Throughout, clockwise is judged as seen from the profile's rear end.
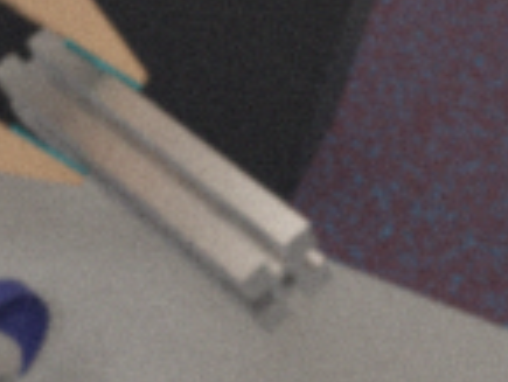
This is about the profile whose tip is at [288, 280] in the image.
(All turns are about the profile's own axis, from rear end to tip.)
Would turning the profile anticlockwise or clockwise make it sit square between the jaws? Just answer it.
Clockwise

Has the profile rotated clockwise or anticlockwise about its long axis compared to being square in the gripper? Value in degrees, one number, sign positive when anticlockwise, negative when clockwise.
18
